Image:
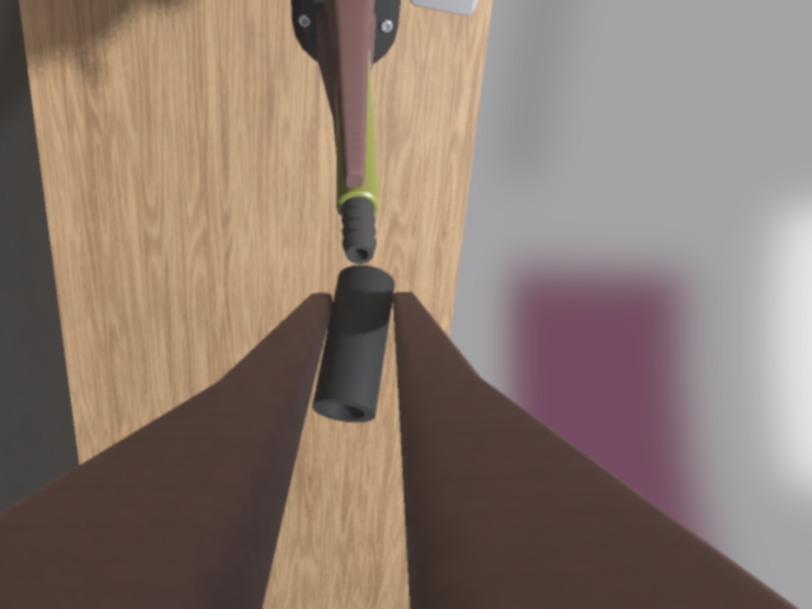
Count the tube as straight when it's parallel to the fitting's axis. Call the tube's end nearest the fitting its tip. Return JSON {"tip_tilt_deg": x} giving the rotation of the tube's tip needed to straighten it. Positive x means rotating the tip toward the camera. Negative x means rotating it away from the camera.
{"tip_tilt_deg": -8}
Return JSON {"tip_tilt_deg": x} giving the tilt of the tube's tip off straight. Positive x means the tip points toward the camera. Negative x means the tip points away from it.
{"tip_tilt_deg": 8}
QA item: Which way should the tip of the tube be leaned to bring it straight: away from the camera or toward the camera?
The tip should be leaned 8° away from the camera.
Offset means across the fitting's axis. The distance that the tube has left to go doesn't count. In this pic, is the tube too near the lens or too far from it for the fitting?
Too far
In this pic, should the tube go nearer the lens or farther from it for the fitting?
Nearer
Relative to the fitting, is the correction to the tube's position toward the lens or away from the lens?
Toward the lens
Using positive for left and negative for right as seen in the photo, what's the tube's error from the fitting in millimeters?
-2 mm
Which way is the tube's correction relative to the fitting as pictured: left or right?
Left
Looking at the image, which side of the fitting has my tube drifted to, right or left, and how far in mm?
Right, 2 mm
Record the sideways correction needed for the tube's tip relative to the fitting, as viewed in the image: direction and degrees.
Left, 10°
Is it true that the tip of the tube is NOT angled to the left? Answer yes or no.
yes
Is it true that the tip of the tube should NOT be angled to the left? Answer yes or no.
no
